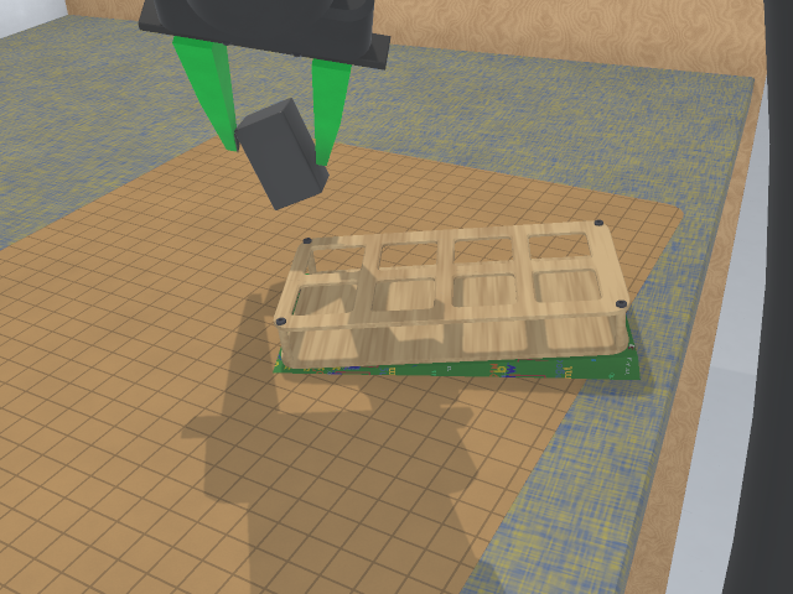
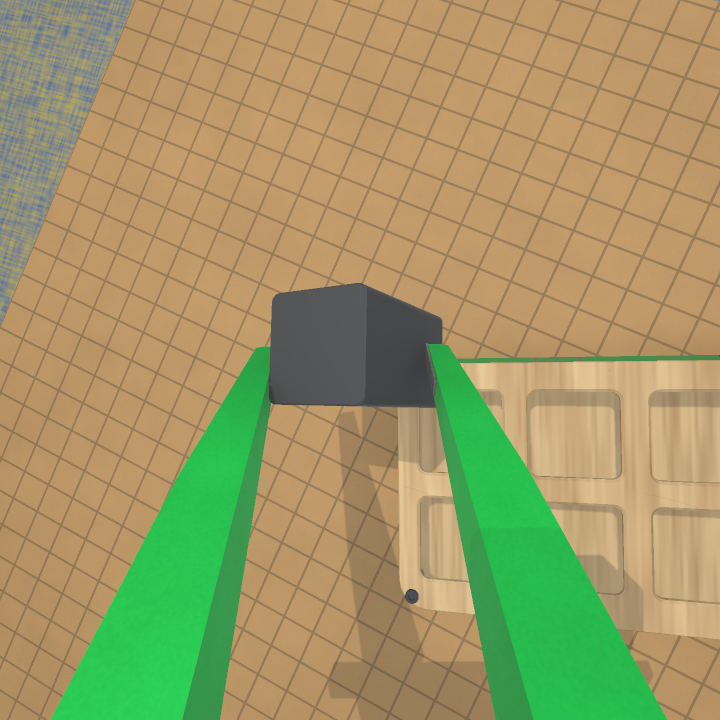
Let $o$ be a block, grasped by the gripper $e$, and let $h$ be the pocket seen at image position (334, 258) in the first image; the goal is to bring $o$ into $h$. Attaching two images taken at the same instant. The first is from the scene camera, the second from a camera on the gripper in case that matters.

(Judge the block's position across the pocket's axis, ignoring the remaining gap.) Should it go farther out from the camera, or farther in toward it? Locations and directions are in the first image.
Farther in toward the camera, 32.6 mm.
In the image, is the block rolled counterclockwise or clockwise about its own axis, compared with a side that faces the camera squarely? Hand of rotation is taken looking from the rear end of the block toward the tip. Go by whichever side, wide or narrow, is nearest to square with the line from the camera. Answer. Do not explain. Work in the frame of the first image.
Clockwise
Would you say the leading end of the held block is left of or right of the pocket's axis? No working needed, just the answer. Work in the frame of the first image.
Left
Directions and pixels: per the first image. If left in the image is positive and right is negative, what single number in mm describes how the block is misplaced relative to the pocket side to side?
+12.8 mm
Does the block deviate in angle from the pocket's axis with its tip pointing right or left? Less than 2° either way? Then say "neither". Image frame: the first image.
Right
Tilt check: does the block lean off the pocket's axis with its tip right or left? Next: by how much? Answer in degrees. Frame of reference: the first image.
Right, 16°
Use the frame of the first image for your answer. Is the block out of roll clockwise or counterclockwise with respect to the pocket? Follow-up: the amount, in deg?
0°
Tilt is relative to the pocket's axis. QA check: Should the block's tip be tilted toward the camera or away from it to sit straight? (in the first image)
The tip should be tilted 8° away from the camera.
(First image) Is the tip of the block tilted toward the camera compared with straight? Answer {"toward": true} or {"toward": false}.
{"toward": true}
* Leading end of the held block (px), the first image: (302, 192)
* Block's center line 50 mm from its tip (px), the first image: (266, 119)
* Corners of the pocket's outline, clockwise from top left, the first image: (311, 246), (365, 243), (359, 270), (302, 274)
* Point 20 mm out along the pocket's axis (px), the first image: (330, 229)
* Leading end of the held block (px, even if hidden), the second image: (401, 362)
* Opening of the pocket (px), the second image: (459, 432)
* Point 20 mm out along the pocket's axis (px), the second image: (457, 438)
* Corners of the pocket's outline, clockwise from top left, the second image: (418, 391), (501, 391), (503, 475), (419, 472)
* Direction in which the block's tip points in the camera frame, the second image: [0.52, 0.09, 0.85]
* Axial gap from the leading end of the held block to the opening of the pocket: 31.9 mm
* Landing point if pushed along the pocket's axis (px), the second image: (412, 364)
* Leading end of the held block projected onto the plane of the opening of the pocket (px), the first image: (310, 237)
